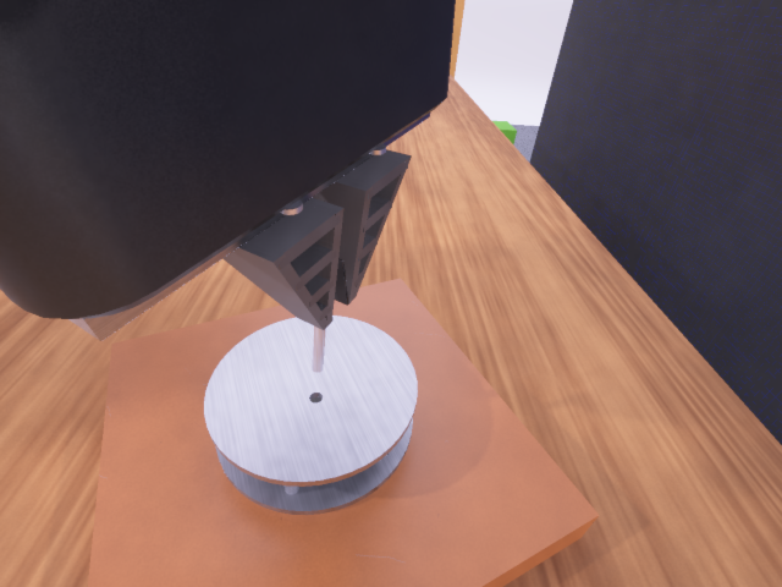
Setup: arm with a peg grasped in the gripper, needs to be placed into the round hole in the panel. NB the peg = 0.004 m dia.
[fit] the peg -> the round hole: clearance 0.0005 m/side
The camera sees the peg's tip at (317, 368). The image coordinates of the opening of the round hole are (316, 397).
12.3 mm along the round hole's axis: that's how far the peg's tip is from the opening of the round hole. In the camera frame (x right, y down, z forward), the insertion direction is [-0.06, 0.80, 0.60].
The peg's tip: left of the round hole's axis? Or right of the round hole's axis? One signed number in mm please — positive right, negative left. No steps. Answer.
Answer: 1.3
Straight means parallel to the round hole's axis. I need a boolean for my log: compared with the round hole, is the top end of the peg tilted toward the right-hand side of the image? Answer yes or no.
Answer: yes
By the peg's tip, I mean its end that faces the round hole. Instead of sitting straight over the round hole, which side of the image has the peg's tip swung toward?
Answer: Left
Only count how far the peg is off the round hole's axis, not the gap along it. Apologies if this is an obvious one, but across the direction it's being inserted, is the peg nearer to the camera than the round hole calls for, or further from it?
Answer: further
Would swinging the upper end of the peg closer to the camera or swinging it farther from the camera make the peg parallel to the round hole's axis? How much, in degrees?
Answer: 6 degrees closer
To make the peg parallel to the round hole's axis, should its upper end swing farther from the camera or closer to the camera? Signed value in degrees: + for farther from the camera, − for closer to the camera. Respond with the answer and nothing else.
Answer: -6
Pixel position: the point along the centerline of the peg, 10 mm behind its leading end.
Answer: (318, 347)
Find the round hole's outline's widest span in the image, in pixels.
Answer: 14
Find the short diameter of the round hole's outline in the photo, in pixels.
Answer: 11
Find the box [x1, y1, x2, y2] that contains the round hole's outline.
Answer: [309, 392, 322, 403]
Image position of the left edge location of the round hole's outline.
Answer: (309, 398)
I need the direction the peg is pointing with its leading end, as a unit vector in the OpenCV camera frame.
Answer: [-0.14, 0.86, 0.49]
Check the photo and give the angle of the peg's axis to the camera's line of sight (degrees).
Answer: 49
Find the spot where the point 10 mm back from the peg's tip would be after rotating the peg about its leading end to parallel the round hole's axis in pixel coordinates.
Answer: (316, 349)
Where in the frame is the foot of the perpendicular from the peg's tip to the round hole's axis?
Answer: (314, 375)
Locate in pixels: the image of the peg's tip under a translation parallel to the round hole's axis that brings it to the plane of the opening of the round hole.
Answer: (319, 390)
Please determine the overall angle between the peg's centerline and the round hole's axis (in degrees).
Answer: 8
